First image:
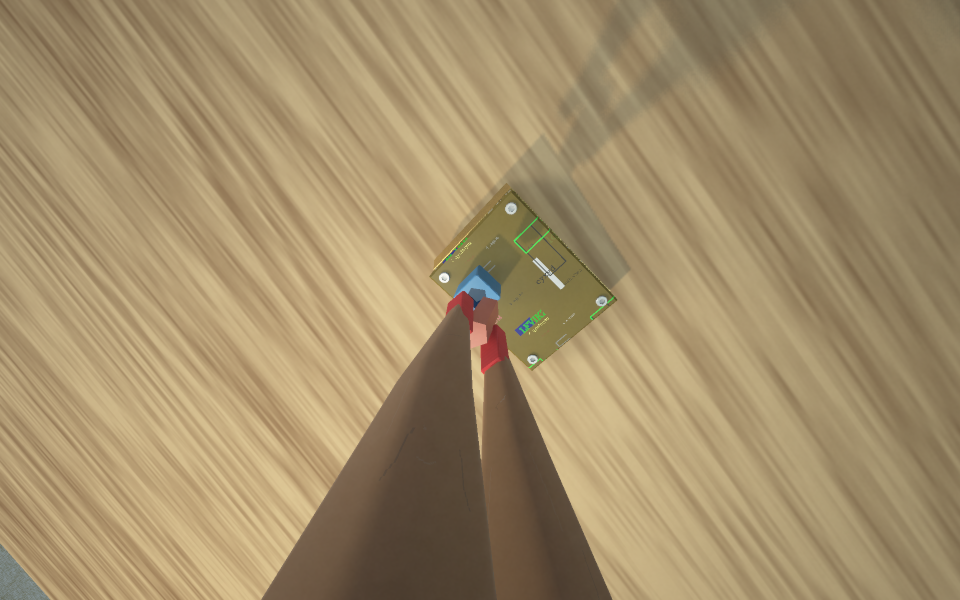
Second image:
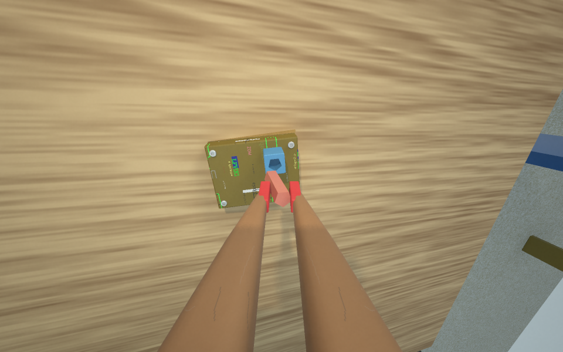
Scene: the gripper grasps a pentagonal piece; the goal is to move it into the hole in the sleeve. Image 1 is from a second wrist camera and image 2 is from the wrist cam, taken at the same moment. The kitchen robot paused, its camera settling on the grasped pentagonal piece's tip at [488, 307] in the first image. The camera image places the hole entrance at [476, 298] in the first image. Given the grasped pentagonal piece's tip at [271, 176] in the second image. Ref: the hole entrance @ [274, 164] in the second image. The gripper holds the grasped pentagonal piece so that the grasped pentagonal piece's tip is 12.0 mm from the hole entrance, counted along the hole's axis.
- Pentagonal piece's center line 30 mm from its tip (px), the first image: [475, 331]
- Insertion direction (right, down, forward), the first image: [0.07, -0.34, 0.94]
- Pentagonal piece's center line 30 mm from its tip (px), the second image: [282, 197]
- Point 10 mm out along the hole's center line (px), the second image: [276, 169]
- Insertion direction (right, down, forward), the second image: [-0.10, -0.40, 0.91]
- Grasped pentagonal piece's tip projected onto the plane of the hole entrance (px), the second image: [270, 170]
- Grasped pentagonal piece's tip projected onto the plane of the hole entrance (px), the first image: [489, 298]

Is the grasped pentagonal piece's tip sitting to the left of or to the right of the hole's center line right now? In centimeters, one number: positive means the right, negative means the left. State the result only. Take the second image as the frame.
-0.41

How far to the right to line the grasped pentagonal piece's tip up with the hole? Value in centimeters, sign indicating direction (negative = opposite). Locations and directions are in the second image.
0.41

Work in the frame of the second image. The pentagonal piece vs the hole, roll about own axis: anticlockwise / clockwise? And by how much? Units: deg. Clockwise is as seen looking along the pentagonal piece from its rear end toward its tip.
Clockwise, 5 deg

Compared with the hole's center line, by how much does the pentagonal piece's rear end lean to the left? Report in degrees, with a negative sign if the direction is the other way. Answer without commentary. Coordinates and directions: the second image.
-8

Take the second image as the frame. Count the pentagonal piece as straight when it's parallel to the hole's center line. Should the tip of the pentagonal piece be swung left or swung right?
It should be swung right.

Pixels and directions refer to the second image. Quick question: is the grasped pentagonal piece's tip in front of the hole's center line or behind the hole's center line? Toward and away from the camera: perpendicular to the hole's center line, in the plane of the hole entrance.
Behind

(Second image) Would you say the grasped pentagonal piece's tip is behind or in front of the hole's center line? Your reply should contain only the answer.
Behind
